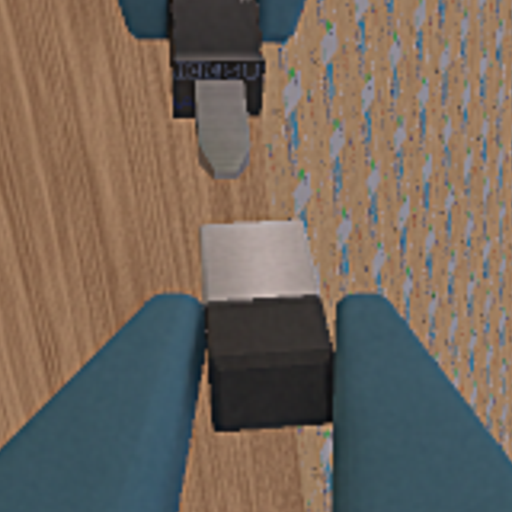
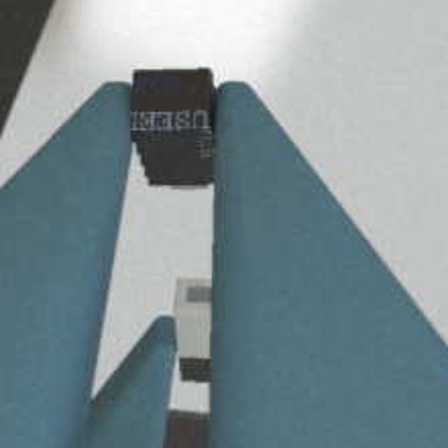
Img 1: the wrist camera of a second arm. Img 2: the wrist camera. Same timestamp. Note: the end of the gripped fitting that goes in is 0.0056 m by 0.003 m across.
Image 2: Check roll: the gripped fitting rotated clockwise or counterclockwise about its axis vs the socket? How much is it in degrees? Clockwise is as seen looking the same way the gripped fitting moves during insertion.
Counterclockwise, 4°
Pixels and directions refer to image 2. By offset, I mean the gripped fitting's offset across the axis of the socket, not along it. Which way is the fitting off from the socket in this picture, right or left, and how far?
Left, 0.7 mm
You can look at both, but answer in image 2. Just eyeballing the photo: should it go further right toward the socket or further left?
It should go further right.
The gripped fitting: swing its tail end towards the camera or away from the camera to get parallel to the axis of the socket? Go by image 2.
Away
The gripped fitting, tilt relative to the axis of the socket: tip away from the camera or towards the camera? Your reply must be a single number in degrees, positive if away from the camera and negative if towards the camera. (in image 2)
22
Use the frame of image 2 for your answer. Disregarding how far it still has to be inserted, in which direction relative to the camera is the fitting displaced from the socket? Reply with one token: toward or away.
away
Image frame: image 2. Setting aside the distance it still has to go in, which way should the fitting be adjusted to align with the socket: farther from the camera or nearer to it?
Nearer
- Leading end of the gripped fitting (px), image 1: [226, 175]
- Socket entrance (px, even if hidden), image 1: [252, 254]
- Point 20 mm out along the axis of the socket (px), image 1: [238, 167]
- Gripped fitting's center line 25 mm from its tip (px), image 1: [212, 24]
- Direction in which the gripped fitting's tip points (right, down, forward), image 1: [0.12, 0.76, -0.64]
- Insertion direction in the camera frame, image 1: [0.13, 0.46, -0.88]
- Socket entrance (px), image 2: [203, 294]
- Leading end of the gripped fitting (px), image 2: [191, 185]
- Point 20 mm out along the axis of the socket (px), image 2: [198, 220]
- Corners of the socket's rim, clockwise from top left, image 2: [186, 285], [220, 287], [219, 303], [185, 301]
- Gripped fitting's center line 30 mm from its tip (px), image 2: [173, 110]
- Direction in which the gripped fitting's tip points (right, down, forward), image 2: [0.02, 0.44, 0.90]
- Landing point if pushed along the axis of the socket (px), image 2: [197, 279]
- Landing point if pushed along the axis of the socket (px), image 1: [240, 284]
